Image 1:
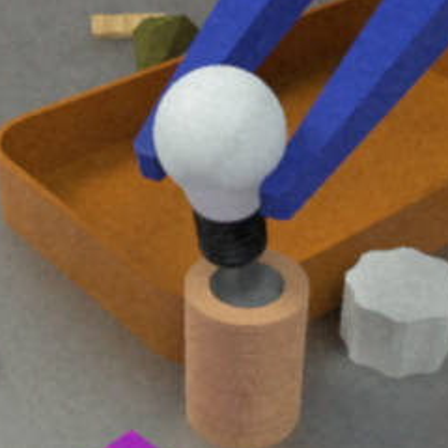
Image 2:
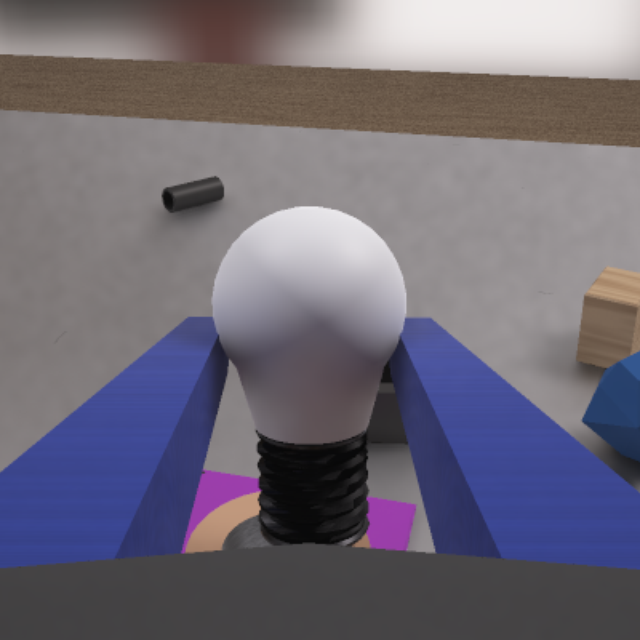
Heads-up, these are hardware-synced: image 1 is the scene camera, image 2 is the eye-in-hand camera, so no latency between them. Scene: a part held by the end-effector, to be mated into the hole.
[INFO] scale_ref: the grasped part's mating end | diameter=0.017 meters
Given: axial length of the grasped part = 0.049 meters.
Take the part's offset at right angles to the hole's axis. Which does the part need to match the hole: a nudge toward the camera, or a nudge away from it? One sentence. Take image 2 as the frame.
It needs a nudge away from the camera.
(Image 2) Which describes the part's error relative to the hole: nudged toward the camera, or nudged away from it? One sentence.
It's nudged toward the camera.
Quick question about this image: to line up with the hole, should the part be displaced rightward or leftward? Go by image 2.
It should be displaced leftward.
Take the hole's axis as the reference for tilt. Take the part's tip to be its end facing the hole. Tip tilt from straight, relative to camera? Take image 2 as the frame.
13° toward the camera.
